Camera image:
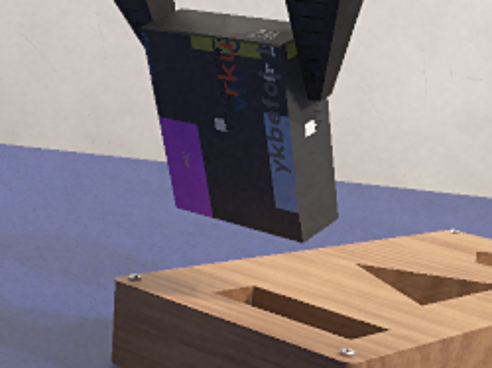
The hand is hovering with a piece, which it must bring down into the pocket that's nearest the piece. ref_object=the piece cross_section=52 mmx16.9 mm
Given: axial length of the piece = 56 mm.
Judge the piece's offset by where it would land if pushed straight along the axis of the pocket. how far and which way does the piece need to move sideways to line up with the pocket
16.5 mm right

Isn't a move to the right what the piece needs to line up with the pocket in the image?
Yes

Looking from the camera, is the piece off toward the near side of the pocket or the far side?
Far side

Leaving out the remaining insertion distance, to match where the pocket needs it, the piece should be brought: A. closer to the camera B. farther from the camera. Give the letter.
A

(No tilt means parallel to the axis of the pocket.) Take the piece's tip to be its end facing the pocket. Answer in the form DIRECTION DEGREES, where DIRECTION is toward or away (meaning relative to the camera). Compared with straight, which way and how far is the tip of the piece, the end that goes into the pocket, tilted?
away 17

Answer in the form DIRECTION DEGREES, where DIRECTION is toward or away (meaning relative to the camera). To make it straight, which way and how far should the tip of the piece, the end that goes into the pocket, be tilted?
toward 17

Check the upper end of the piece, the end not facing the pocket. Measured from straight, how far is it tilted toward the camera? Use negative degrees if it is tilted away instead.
17°

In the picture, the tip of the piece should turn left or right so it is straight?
left

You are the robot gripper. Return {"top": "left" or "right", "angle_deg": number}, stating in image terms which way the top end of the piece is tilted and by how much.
{"top": "left", "angle_deg": 12}
